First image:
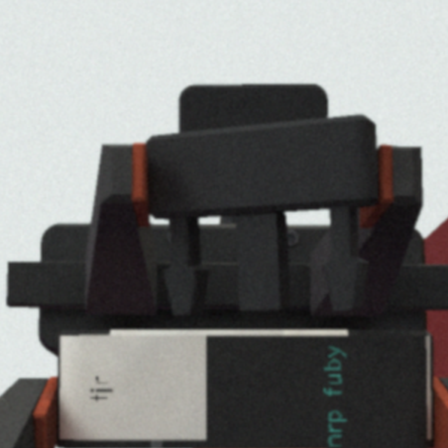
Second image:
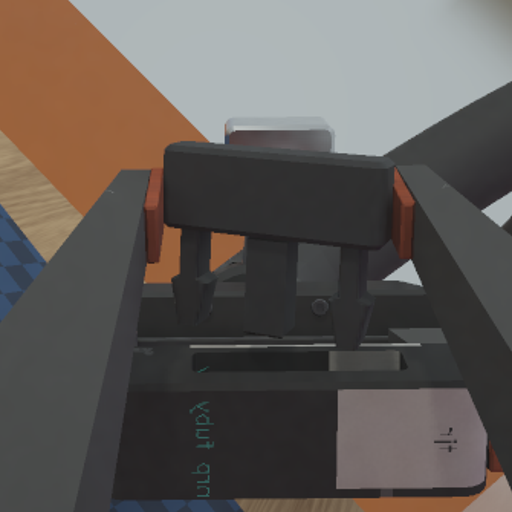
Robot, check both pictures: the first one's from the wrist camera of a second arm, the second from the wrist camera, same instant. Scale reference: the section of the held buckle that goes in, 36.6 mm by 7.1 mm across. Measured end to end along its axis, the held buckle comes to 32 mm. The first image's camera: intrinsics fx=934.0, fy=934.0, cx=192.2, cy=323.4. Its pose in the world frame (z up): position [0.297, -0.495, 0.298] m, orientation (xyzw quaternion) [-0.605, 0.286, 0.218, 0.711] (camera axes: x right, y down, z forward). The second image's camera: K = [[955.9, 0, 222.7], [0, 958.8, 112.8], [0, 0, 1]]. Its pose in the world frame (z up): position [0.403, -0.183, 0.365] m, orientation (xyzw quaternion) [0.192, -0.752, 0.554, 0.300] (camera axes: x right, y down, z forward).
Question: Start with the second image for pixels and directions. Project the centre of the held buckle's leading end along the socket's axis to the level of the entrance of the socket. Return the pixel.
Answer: (269, 349)
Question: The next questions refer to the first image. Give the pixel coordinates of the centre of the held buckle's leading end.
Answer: (265, 311)
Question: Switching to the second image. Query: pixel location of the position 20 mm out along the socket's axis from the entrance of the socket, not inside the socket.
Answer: (299, 251)
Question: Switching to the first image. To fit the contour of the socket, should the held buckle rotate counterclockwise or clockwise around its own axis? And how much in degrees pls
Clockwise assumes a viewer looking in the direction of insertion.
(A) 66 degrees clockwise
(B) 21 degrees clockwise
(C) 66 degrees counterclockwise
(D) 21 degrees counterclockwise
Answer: D
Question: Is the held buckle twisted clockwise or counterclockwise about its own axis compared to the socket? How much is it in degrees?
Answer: 21 degrees clockwise
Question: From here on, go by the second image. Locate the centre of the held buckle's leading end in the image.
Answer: (269, 331)
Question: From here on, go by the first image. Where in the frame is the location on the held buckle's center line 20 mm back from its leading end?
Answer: (260, 198)
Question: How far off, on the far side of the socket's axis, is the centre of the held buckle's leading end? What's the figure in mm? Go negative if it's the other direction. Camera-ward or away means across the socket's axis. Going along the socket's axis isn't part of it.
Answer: -4.3
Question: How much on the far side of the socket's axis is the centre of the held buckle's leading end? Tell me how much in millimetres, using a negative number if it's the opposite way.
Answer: -4.3
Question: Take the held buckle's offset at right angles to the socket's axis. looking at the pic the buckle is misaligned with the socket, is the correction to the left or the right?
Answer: to the left
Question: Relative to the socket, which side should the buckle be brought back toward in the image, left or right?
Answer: Left
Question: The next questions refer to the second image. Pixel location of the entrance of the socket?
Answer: (298, 361)
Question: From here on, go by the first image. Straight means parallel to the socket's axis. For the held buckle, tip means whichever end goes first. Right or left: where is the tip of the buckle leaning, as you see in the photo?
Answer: right
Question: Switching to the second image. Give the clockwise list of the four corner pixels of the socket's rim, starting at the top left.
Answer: (192, 352), (400, 350), (409, 370), (191, 372)
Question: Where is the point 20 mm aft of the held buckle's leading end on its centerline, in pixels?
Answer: (274, 220)
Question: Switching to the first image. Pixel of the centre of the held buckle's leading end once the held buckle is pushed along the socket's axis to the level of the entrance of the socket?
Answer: (265, 330)
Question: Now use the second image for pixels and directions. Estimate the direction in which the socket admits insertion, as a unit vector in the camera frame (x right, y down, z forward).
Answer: [0.01, 0.98, 0.19]
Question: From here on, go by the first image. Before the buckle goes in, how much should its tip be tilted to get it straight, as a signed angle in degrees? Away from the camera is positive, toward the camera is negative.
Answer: -7°
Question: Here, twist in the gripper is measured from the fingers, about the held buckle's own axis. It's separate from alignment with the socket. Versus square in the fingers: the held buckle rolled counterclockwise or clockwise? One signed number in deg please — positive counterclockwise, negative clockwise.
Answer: -21
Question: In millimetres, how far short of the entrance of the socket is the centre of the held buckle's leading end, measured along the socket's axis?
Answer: 3.5 mm
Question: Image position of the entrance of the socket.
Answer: (237, 332)
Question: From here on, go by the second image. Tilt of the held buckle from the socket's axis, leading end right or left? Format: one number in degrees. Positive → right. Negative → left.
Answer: -2
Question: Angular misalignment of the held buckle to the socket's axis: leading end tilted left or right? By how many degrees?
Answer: 2 degrees left
